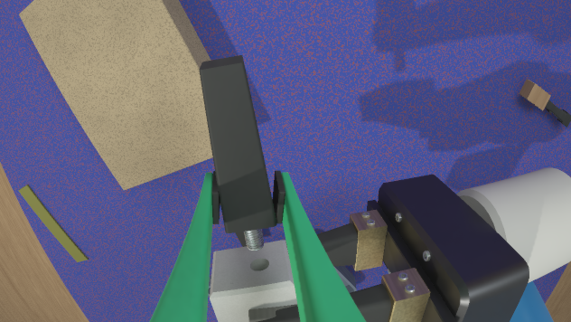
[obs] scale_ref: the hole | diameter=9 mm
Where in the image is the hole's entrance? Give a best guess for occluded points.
(259, 264)

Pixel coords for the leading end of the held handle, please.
(255, 245)

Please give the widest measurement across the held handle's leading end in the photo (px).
17 px

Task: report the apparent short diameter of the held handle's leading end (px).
11 px

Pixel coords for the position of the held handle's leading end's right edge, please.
(264, 243)

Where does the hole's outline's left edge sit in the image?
(250, 266)

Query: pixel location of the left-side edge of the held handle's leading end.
(246, 246)

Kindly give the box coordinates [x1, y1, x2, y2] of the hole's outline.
[250, 258, 269, 271]

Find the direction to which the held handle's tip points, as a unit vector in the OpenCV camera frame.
[0.17, 0.92, 0.35]

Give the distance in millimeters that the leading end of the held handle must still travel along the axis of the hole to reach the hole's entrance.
11.6 mm

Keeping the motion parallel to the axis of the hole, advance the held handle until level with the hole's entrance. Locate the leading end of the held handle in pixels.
(259, 264)

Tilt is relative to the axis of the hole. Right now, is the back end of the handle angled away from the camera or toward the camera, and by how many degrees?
Toward the camera, 4.2 degrees

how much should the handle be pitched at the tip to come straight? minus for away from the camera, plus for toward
+4.2°

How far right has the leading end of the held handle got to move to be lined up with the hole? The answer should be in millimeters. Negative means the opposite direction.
-0.1

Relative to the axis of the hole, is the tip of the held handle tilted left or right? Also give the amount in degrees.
left, 1.6°
